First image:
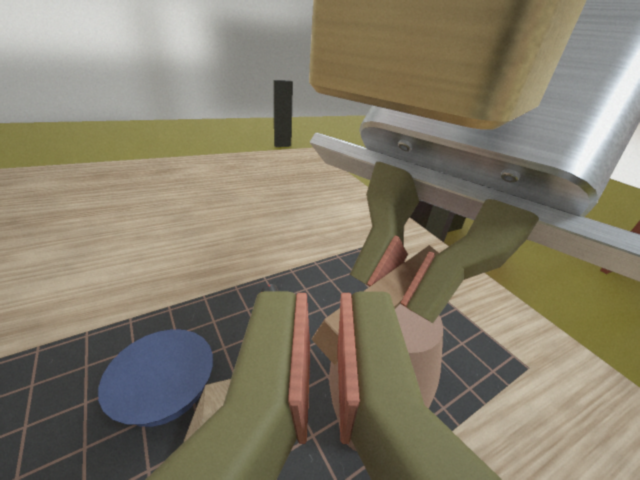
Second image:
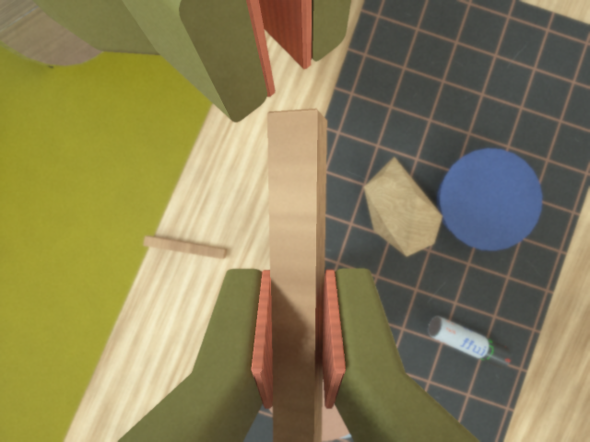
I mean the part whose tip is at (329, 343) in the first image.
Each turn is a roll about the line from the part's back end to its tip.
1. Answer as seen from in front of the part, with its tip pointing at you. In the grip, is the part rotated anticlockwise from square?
No

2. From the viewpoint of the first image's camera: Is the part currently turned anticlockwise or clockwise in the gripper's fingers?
Clockwise

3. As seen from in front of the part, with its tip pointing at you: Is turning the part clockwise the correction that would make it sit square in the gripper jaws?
No
